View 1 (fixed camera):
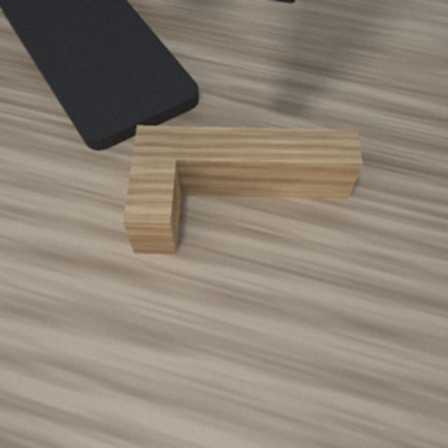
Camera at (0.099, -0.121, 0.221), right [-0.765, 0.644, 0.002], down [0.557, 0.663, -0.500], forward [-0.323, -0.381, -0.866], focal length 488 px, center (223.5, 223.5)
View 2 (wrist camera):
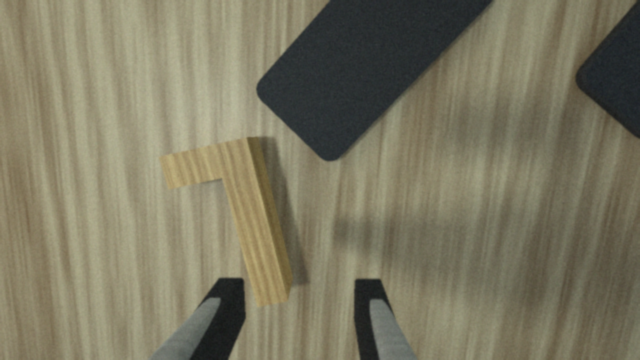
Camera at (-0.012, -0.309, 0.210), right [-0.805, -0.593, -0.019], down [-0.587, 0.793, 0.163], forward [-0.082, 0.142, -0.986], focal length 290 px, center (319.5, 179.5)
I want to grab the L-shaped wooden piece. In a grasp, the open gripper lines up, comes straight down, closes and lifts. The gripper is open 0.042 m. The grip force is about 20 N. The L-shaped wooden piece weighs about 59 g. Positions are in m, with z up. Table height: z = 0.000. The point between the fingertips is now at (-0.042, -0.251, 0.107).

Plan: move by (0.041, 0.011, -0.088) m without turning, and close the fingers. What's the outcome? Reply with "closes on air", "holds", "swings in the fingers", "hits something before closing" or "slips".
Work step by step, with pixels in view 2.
Open fingertips: (222, 204) and (283, 204)
Their height above the table: 0.019 m
Way in: clear.
The fingers overlap it by 0.013 m from their tips.
Width at the pads: 0.024 m
Once gripped, the pads press on it head-on.
Weight: about 59 g
Center of mass: (244, 206), 0.007 m horizontally from the middle of where it's gripped
The pads can hold that.
Answer: holds
